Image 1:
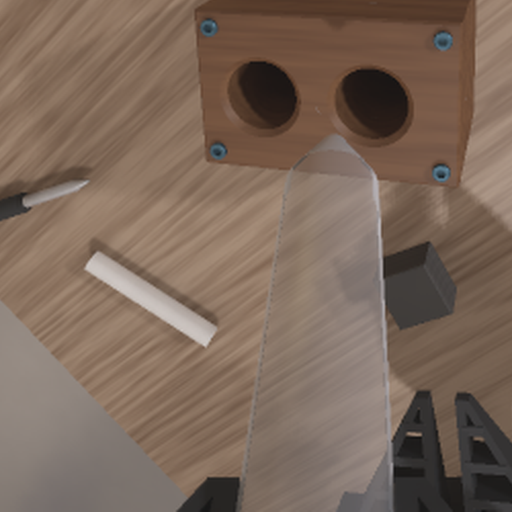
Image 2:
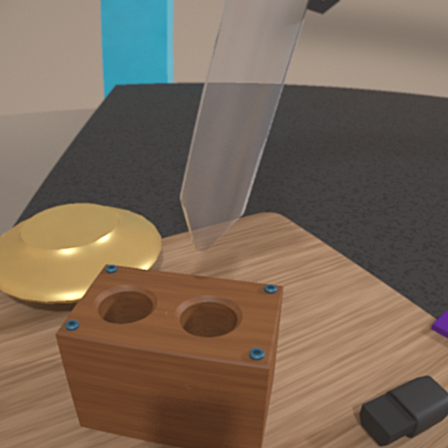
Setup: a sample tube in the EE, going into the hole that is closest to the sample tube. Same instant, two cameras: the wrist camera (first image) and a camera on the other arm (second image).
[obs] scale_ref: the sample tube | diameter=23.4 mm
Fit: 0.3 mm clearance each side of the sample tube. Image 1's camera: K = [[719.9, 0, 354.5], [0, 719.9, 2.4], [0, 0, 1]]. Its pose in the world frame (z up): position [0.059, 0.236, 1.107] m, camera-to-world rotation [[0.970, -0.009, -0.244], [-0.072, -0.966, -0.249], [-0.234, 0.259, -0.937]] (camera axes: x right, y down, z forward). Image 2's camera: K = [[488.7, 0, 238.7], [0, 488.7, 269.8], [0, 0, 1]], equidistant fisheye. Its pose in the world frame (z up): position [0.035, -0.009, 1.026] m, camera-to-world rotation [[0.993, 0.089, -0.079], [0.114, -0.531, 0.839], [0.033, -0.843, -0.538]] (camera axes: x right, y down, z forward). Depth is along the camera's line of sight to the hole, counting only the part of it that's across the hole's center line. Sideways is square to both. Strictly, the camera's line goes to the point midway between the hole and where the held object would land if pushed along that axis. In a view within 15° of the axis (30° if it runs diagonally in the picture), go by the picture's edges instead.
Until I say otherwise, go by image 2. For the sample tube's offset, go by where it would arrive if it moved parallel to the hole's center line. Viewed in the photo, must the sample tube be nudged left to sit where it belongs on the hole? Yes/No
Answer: No
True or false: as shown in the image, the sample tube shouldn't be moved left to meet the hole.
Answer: True
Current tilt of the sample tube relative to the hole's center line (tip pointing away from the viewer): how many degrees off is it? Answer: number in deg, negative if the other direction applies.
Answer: 10
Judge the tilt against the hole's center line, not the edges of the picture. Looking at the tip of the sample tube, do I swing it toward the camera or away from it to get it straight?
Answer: Toward
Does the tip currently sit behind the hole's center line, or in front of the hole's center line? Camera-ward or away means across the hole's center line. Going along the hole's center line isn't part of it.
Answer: Behind
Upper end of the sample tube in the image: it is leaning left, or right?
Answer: right
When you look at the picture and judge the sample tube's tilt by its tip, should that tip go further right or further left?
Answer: The tip should go further right.
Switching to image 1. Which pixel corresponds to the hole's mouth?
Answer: (369, 106)
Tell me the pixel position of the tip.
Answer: (333, 142)
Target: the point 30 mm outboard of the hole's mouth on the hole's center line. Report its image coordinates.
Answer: (346, 149)
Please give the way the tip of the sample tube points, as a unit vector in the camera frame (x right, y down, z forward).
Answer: [0.00, -0.37, 0.93]
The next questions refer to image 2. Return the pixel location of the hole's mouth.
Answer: (208, 315)
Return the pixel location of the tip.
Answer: (201, 246)
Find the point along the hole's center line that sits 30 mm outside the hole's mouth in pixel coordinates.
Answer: (208, 252)
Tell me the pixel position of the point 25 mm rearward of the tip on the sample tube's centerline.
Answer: (214, 192)
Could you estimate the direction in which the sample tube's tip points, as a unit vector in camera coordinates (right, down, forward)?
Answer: [-0.24, 0.73, 0.65]
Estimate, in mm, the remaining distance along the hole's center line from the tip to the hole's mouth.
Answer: 31 mm
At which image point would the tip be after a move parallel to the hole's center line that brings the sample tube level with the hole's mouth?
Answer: (201, 311)
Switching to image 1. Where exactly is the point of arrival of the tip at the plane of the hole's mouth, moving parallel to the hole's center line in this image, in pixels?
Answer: (359, 99)
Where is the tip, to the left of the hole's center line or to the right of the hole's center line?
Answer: Left
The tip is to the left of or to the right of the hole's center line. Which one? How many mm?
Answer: Left, 4 mm
